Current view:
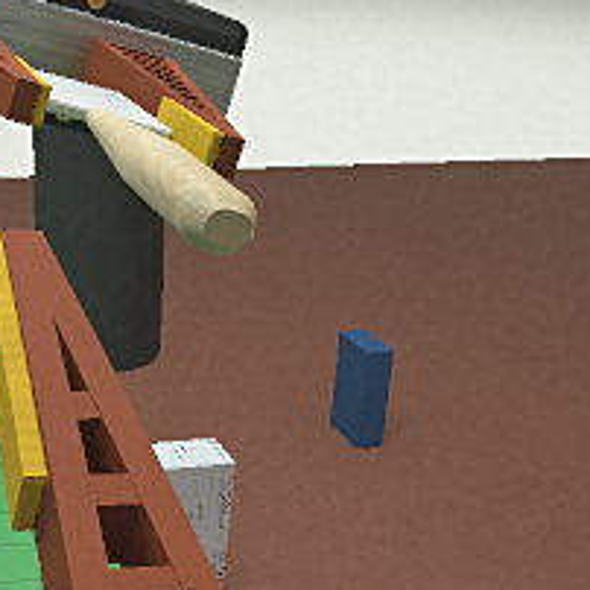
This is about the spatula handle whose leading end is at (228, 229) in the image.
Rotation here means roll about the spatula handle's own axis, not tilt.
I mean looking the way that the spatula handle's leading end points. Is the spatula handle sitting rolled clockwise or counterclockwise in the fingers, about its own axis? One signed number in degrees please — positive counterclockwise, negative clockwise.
0.0
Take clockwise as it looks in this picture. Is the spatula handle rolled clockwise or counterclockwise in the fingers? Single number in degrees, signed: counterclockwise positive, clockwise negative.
0.0
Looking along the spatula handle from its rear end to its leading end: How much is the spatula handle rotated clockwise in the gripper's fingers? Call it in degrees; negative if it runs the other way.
0.0
